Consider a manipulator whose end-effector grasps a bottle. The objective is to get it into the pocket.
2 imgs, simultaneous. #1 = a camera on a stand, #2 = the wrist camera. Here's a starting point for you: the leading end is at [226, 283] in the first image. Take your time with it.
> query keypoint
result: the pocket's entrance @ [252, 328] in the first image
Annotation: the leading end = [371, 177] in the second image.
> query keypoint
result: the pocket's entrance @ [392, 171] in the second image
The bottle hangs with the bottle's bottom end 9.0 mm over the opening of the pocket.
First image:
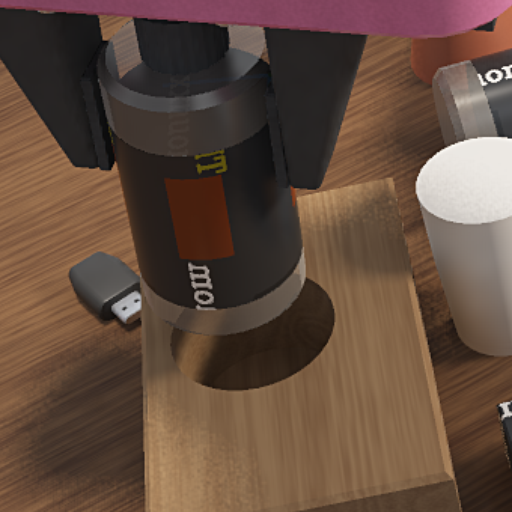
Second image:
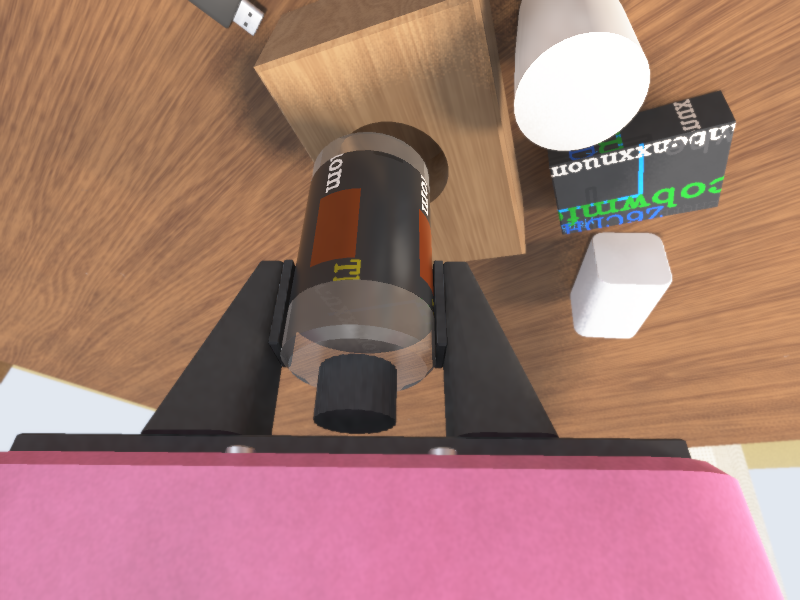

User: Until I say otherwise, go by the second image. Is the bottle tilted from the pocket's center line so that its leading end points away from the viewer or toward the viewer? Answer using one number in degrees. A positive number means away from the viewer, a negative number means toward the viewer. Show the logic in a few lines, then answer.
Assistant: If it were straight, the bottle would be seen about 43° from end-on
It's seen about 41° from end-on
Its back end leans 43 - 41 = 2° toward the viewer, so its leading end points away from the viewer
Answer: 2
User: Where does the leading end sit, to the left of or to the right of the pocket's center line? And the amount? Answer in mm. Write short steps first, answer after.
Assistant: Leading end at [371, 177], pocket at [392, 171]
Gap along the axis ≈ 9.0 mm
Pushed straight in, it lands at [375, 158]
Its miss has a component of 19.1 px to the left
Scale that way ≈ 3.09 px/mm
Offset = 19.1 / 3.09 = 6.2 mm
Answer: Left, 6.2 mm
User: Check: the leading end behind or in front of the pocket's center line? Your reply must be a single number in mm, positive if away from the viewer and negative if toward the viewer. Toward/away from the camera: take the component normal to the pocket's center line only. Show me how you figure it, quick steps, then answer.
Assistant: The second image: leading end at [371, 177], pocket at [392, 171]
The first image: leading end at [226, 283], pocket at [252, 328]
Let g be the gap along the axis, d the offset away from the second image's camera, and s the offset to the right in the second image
s ≈ -6.2 mm
In the second image it looks 3.1 mm out along the axis: 0.66 g + 0.75 d + 0.02 s = 3.1
In the first image it looks 11.1 mm out along the axis: 0.74 g - 0.53 d - 0.42 s = 11.1
Solving: g = 8.9 mm, d = -3.6 mm
Answer: -3.6
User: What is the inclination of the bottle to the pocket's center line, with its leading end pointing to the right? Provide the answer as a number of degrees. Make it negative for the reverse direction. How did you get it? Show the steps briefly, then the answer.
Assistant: Leading end at [371, 177]
50 mm back along its center line: [362, 316]
If it were straight, that would be at [341, 315]
The difference has a component of 20.5 px to the right
At about 4.06 px/mm, that's 20.5 / 4.06 = 5.0 mm
Its back end leans asin(5.0 / 50) = 6° that way, so its leading end points to the left
Answer: -6
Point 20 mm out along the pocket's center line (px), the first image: [232, 261]
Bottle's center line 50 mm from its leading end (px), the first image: [194, 104]
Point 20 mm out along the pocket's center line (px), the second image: [384, 215]
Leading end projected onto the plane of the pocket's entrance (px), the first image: [235, 312]
